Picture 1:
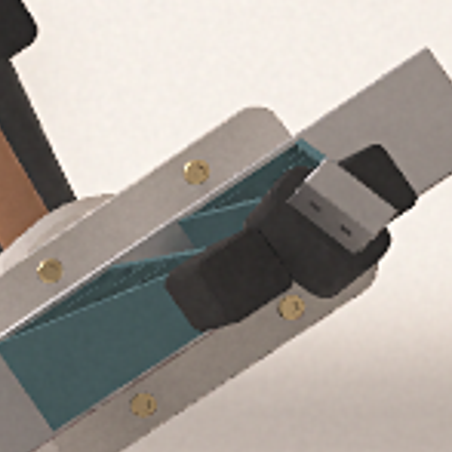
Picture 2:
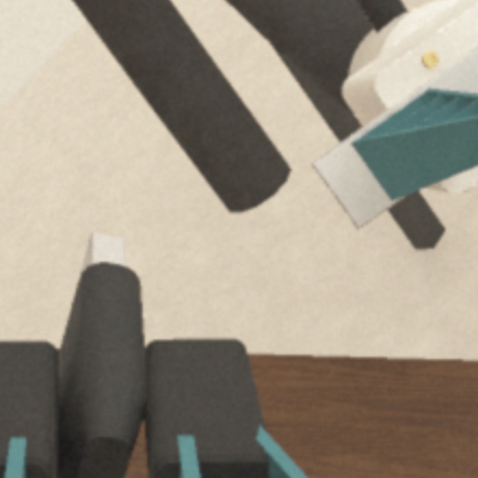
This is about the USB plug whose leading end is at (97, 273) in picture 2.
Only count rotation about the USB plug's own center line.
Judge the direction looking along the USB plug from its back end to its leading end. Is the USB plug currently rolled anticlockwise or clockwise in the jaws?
clockwise

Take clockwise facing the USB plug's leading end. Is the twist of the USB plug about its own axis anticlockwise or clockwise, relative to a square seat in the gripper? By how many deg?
anticlockwise, 14 degrees

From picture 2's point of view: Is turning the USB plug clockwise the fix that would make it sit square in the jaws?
no
